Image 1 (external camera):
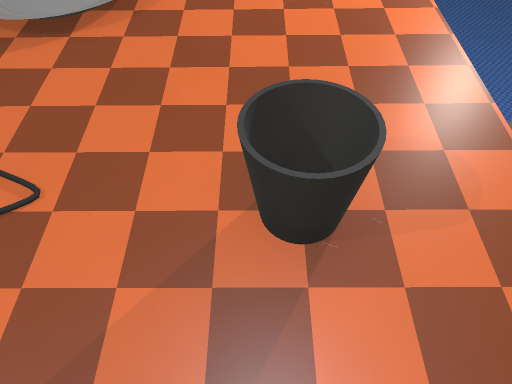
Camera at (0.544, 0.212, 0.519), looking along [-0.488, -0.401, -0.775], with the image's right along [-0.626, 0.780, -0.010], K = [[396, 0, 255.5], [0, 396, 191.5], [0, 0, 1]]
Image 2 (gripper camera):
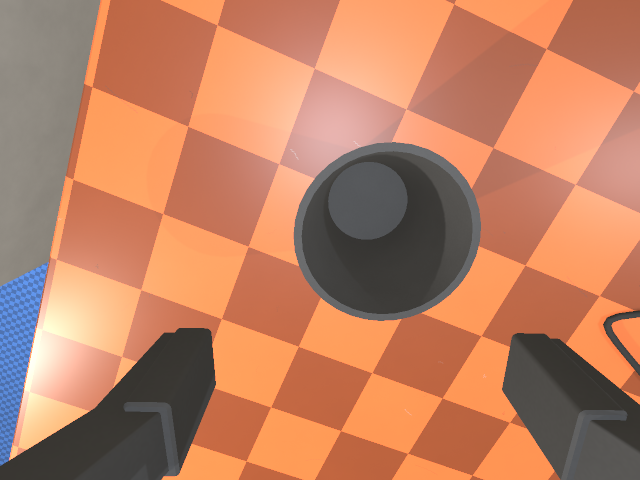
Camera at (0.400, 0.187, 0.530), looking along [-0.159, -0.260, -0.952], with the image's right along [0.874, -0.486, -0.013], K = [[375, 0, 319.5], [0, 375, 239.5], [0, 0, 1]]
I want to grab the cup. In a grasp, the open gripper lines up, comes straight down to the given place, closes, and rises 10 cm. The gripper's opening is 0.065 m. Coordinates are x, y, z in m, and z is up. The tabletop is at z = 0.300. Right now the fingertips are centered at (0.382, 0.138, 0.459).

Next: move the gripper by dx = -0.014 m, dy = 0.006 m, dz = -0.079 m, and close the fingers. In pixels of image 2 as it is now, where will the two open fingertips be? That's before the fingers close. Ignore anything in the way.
(231, 249) and (384, 252)

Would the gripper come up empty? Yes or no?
Yes
